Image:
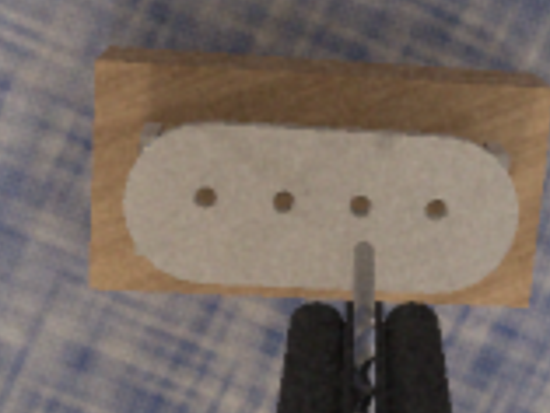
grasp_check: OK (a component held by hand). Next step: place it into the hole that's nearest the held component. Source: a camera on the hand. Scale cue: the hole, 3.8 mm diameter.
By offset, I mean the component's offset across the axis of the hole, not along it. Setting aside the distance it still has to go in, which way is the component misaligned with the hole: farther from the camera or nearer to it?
Farther
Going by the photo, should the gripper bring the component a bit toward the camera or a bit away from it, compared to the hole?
A bit toward the camera, 4.1 mm.
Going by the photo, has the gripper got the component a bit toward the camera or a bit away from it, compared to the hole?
A bit away from the camera, 4.1 mm.
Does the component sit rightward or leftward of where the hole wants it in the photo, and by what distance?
Leftward, 1.2 mm
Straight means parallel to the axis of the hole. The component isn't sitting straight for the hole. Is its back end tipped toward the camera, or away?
Away
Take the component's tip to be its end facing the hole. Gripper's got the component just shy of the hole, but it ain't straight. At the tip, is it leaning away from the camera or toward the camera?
Toward
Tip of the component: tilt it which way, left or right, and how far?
5.2° to the left
